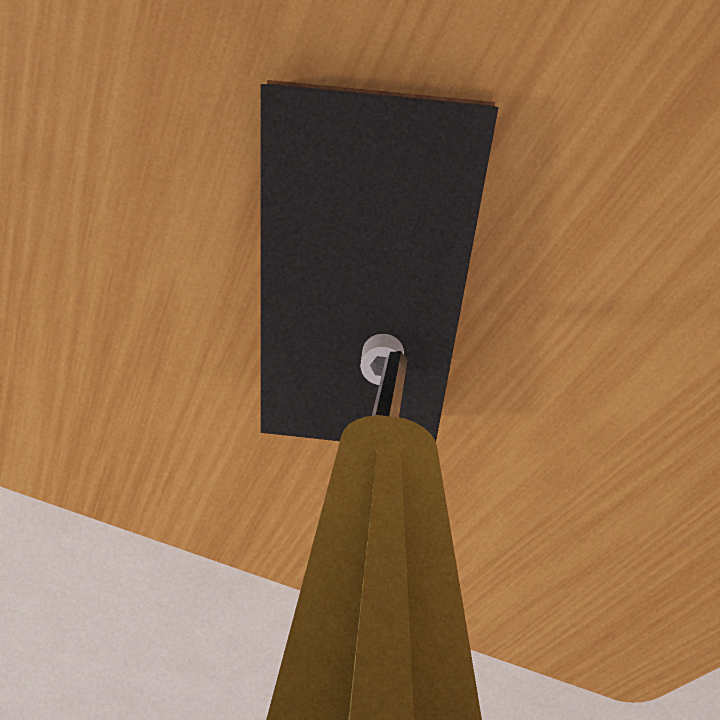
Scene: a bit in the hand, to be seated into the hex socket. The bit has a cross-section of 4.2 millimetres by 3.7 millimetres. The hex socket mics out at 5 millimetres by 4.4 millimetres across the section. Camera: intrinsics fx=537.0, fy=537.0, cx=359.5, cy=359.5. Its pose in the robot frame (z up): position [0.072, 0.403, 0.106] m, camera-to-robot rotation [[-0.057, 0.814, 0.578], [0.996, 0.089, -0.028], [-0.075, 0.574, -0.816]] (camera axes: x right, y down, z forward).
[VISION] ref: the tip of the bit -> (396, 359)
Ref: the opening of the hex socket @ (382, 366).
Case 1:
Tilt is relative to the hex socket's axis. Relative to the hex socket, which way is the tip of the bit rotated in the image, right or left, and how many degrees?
Right, 5 degrees
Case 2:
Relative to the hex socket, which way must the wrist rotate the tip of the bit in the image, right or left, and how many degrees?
Left, 5 degrees
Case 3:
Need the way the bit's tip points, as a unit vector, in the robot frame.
[0.17, 0.08, -0.98]
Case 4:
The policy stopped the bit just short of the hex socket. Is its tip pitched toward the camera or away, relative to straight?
Its tip is pitched away from the camera.
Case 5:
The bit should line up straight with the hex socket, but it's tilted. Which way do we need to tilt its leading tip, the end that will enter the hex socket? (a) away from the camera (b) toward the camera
b
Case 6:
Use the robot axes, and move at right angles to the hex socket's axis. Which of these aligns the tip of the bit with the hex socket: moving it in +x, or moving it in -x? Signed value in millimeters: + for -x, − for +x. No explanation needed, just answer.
-3.1
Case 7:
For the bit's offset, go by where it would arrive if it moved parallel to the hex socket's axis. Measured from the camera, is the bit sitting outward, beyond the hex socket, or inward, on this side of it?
Inward
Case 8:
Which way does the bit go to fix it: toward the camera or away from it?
Away from the camera, 3.0 mm.
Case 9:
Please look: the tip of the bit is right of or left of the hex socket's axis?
Right
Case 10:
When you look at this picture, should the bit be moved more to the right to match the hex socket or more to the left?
left
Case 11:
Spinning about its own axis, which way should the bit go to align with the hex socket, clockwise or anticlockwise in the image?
It should go clockwise.
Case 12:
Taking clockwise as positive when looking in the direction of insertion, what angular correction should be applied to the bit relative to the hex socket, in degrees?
11°
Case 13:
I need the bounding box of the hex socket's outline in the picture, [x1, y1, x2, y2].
[370, 356, 394, 376]
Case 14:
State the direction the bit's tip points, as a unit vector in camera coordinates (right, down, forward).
[0.14, -0.41, 0.90]
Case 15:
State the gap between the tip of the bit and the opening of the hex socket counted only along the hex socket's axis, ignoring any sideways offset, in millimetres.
2.6 mm
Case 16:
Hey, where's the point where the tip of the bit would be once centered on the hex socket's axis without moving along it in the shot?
(381, 372)
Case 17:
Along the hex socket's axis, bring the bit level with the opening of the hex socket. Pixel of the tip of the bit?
(396, 353)
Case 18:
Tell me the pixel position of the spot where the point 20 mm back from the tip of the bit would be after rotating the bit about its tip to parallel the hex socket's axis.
(395, 418)
